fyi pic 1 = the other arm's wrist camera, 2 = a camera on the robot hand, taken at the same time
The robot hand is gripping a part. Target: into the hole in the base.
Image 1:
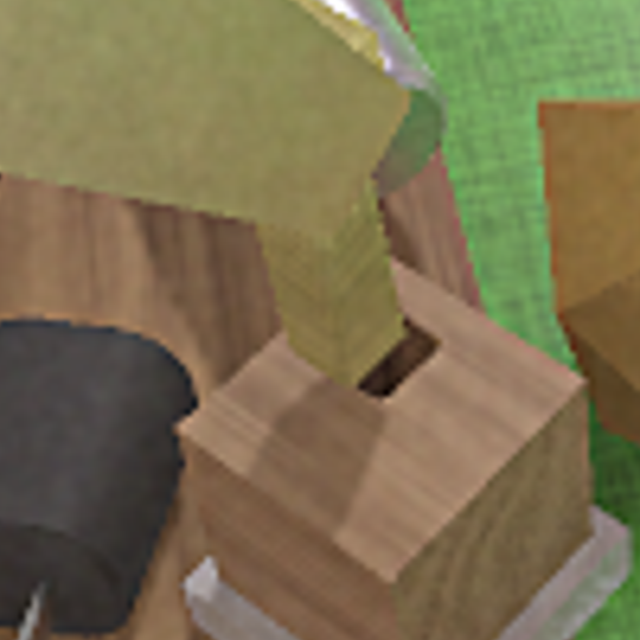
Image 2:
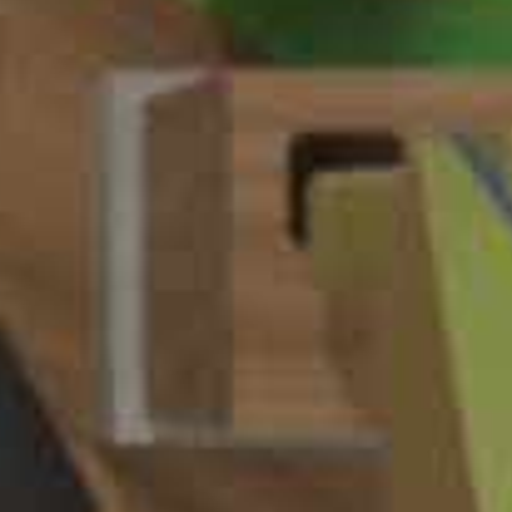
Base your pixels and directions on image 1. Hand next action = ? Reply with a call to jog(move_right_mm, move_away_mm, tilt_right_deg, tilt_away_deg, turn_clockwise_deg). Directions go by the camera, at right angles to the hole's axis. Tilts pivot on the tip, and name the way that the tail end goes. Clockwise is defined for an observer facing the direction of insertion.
jog(3.5, 2.4, 2, 1, 0)

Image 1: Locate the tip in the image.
x=347, y=339

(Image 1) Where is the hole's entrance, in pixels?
x=378, y=349

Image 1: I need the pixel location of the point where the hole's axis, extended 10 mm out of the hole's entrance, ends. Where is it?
x=370, y=299

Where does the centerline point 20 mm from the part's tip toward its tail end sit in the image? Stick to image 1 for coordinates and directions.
x=322, y=238

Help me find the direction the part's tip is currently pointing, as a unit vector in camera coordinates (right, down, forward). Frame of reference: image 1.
[0.07, 0.69, 0.72]

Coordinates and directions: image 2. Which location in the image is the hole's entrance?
x=349, y=190

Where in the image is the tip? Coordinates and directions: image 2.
x=367, y=230

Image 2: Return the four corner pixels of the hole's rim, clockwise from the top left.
x=289, y=131, x=407, y=132, x=409, y=249, x=290, y=248

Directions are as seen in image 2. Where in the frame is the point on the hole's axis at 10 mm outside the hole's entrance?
x=386, y=184

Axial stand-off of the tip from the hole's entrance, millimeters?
6.0 mm

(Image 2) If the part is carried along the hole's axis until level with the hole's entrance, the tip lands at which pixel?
x=345, y=232

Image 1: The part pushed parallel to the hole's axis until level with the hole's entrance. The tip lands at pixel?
x=352, y=368
